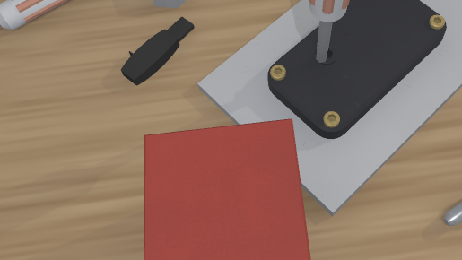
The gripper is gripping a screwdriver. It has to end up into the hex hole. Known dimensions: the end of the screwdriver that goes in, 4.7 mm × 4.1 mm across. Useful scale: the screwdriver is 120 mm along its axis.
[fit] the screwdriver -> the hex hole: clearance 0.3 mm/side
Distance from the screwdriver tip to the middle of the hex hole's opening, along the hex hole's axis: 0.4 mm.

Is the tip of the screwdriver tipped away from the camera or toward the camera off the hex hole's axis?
Away

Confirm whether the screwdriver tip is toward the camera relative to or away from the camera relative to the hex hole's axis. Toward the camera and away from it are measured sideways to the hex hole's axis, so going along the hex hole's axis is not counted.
Toward

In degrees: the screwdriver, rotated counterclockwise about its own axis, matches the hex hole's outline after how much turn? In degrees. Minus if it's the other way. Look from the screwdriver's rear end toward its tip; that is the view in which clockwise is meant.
0

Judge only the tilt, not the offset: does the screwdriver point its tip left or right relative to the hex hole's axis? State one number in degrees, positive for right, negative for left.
-2

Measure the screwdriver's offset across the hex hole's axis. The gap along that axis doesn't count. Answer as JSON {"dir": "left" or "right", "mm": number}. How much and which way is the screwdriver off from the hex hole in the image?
{"dir": "left", "mm": 2.1}

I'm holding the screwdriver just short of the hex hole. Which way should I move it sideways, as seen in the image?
Right.
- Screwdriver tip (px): (321,58)
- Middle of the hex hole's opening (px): (326,53)
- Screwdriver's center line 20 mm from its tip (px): (324,37)
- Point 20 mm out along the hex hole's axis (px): (328,26)
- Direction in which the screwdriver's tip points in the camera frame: [0.00, 0.36, 0.93]
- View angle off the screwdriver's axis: 24°
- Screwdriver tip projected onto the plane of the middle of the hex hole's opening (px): (321,58)
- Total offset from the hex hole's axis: 3.4 mm
